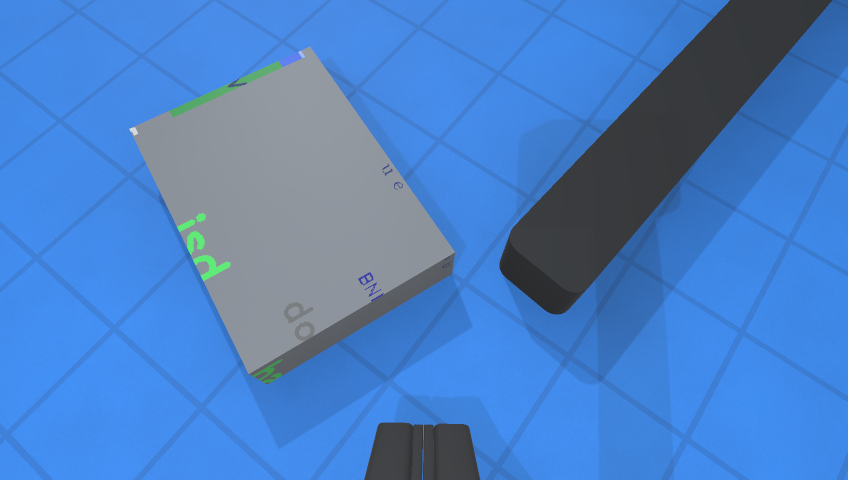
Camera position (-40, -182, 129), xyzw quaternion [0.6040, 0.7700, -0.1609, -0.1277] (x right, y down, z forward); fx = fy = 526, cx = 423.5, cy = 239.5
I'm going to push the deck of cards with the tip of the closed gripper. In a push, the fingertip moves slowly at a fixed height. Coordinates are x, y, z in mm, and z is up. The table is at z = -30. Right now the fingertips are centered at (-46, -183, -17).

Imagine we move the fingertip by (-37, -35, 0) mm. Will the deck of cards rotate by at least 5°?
No.
